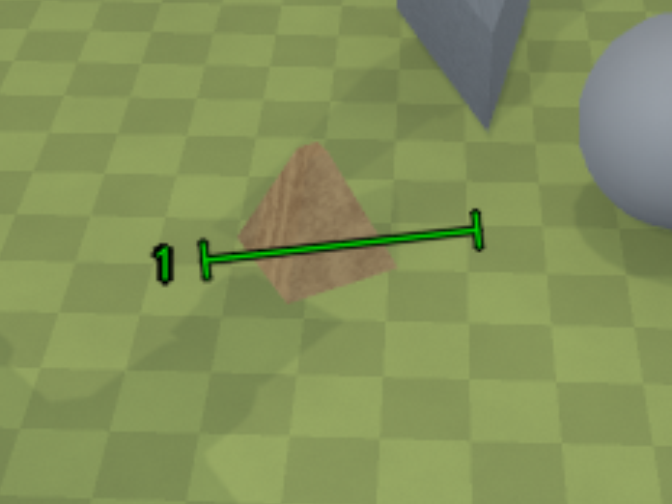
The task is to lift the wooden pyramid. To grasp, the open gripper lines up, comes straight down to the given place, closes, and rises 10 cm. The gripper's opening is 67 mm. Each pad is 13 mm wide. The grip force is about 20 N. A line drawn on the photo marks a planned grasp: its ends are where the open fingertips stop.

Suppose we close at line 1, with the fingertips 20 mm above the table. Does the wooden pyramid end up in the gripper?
No
